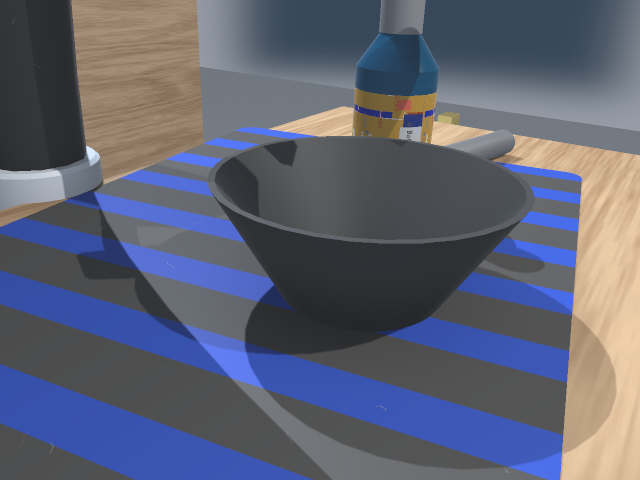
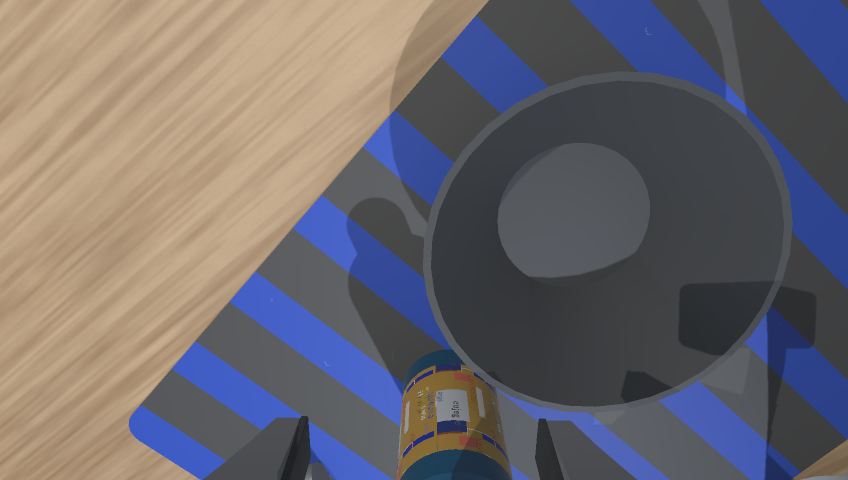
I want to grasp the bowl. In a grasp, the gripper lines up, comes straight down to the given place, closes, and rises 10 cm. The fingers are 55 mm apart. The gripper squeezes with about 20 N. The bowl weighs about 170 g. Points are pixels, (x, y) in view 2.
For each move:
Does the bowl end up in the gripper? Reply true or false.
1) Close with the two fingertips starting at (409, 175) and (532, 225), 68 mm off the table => false
